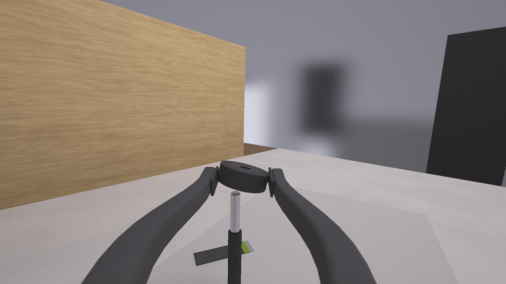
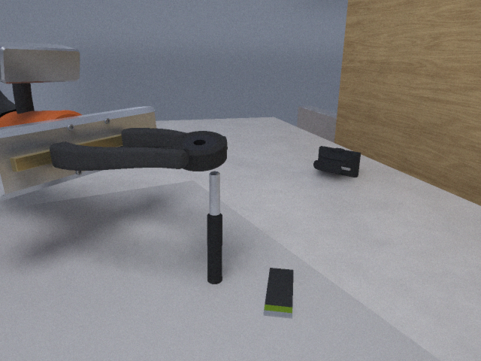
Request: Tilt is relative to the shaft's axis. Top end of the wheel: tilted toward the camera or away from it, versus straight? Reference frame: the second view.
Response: Toward
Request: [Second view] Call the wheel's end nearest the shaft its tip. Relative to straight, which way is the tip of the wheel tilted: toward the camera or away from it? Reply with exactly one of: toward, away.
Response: away
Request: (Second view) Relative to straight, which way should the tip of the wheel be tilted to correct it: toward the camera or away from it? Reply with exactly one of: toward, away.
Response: toward
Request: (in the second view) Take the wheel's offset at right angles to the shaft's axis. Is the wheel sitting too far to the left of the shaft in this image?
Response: Yes
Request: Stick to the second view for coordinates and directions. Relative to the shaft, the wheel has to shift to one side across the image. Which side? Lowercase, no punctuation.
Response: right
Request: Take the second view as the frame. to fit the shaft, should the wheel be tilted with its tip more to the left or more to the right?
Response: left
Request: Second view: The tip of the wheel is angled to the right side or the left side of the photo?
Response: It is angled to the right side.
